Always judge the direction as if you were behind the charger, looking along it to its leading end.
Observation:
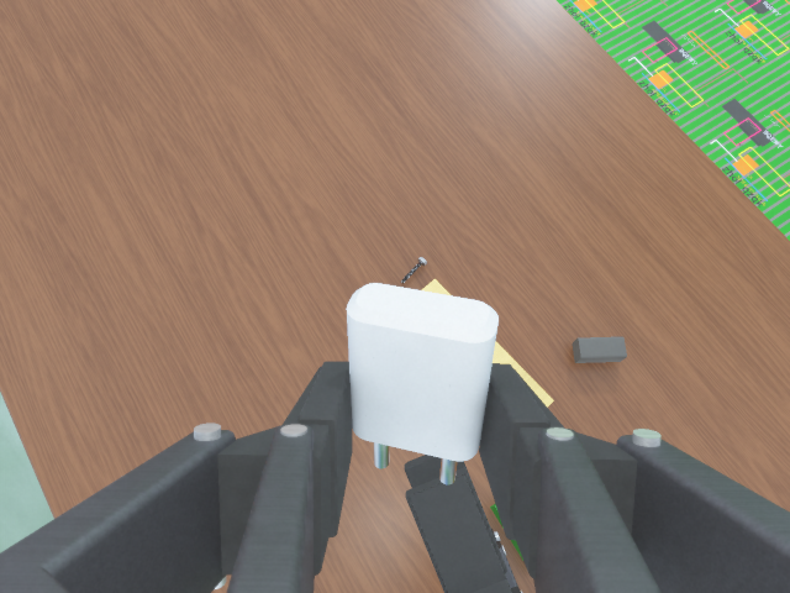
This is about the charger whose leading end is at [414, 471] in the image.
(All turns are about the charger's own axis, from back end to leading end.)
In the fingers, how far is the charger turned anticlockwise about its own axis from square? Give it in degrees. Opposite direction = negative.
-15
